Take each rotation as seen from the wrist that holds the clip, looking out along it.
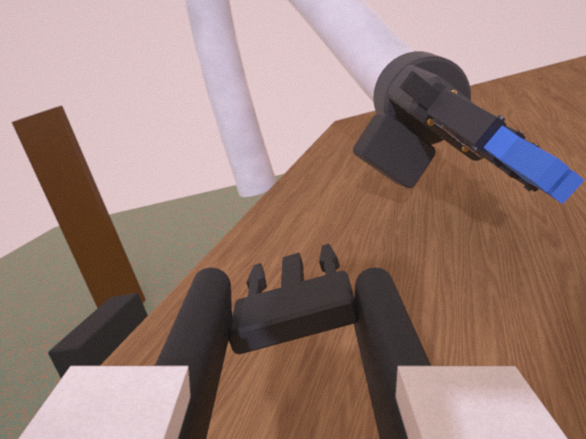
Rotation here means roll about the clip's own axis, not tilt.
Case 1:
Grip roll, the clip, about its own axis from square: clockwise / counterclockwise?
counterclockwise
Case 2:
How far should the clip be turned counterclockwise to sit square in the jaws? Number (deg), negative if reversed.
-17
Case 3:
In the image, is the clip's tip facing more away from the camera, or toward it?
away
